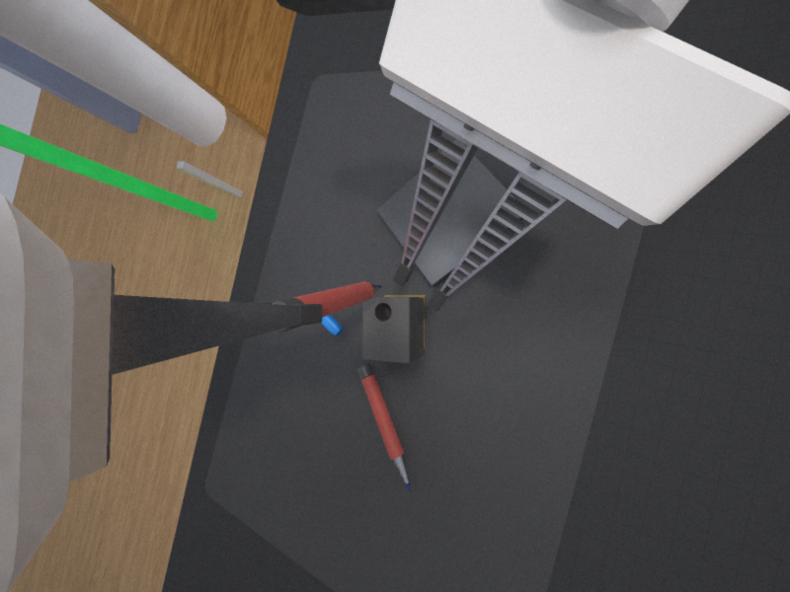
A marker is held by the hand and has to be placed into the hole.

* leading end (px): (381, 286)
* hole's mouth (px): (383, 312)
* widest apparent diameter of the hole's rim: 19 px
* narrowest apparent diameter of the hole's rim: 17 px
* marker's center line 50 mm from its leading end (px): (355, 294)
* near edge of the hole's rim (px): (391, 312)
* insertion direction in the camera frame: [0.36, 0.02, 0.93]
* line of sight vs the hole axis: 23.4°
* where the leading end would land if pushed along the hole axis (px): (382, 286)
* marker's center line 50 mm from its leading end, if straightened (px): (353, 283)
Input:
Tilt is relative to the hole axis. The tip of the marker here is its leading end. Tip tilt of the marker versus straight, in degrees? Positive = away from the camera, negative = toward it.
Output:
+1.8°
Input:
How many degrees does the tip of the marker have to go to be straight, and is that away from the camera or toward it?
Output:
1.8°, toward the camera
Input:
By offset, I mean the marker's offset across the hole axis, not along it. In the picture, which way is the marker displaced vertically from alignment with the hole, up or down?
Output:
Up
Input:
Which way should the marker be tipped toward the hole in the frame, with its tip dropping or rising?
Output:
dropping
